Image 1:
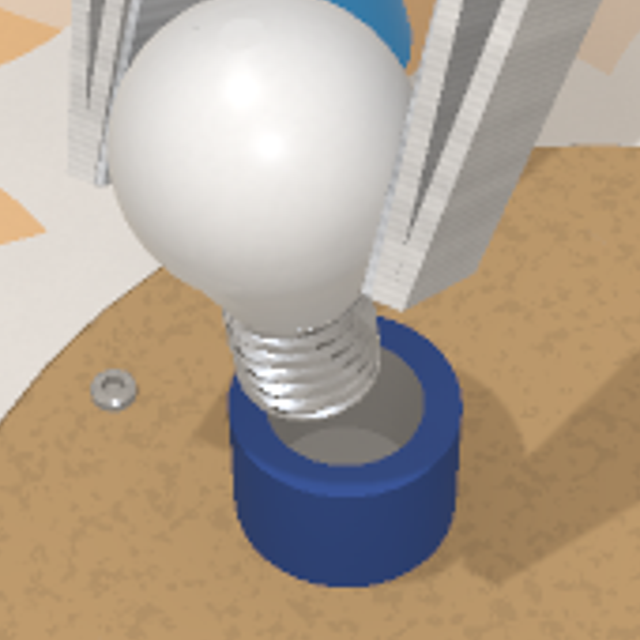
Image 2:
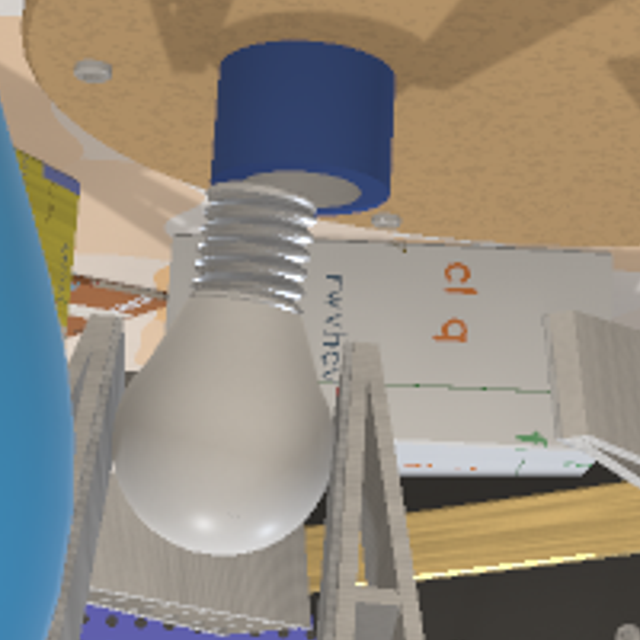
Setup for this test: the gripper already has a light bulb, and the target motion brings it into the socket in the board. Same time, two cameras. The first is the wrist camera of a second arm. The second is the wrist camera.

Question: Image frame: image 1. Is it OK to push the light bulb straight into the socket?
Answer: No. Swing the light bulb's rear end 6° right, pivoting on its leading end. Shift the light bulb 3 mm right and 3 mm closer to the camera. Then slide it straight in.
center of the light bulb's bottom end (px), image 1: (309, 365)
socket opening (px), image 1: (344, 401)
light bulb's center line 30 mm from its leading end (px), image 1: (256, 107)
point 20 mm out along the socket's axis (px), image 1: (344, 235)
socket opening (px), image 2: (300, 190)
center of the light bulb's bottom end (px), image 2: (263, 195)
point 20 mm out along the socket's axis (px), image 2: (288, 379)
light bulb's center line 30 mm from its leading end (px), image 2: (216, 483)
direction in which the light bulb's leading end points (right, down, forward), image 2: [0.16, -0.98, 0.09]
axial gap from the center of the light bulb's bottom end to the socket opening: 1 mm
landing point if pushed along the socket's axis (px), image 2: (263, 185)
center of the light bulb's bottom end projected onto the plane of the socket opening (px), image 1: (310, 374)
